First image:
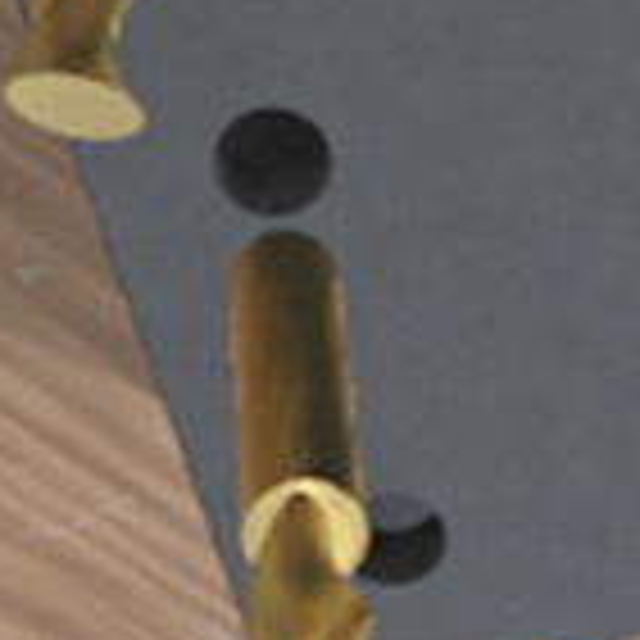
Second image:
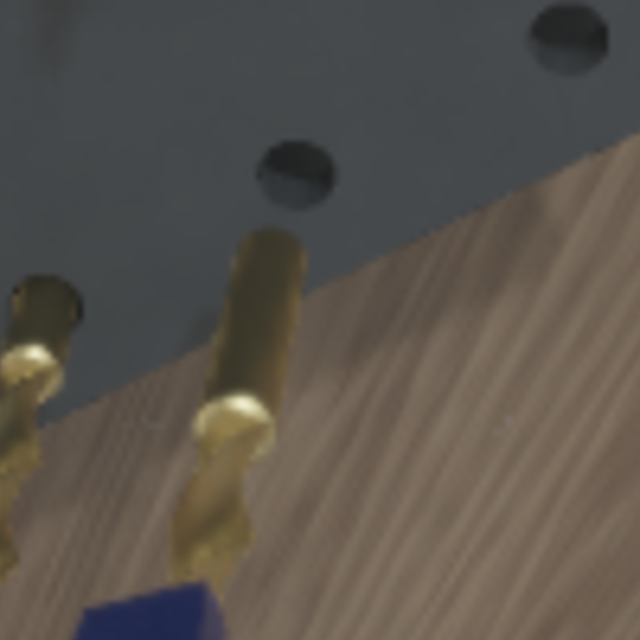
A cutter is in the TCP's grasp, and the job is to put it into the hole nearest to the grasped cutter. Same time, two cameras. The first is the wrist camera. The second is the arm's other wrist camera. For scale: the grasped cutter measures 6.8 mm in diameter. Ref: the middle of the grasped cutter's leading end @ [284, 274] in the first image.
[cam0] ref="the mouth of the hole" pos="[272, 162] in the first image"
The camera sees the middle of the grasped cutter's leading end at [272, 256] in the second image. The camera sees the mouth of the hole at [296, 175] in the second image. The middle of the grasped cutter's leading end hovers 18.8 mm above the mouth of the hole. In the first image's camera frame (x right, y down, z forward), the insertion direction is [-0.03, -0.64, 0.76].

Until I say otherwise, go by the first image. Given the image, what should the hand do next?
Tilt the cutter's tail end 2° left and 3° farther from the camera, pivoting on its leading end. Shift the cutter 0.9 mm left and 1.7 mm farther from the camera. Then slide it straight in.
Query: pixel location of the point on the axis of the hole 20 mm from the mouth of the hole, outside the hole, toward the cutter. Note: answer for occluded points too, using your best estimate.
[269, 306]
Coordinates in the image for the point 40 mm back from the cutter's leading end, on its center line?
[310, 605]
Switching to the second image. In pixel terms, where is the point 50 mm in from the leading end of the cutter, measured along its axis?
[210, 550]
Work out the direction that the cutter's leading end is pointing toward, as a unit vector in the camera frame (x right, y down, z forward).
[0.10, -0.63, 0.77]
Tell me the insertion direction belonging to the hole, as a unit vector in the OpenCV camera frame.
[0.04, -0.65, 0.75]
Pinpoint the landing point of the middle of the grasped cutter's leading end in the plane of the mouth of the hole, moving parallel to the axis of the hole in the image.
[279, 171]
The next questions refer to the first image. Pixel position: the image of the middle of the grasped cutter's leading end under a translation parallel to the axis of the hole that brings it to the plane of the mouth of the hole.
[286, 140]
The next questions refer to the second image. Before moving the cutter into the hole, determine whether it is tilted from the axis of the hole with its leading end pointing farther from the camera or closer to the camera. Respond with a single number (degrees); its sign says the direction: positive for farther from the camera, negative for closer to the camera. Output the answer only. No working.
1
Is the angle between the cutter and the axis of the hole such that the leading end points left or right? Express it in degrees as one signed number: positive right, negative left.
3
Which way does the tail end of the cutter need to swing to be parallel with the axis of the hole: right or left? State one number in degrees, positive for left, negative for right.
-3
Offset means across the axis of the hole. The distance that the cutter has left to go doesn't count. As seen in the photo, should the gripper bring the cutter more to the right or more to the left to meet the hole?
It should bring it more to the right.
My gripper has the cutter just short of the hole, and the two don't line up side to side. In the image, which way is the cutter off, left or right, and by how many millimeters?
Left, 1.9 mm
